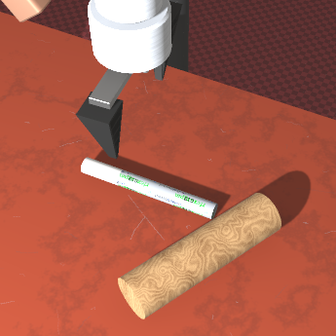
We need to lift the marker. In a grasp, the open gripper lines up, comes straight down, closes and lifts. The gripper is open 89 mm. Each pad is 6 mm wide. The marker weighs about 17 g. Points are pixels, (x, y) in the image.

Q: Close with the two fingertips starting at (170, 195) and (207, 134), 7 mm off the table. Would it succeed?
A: No
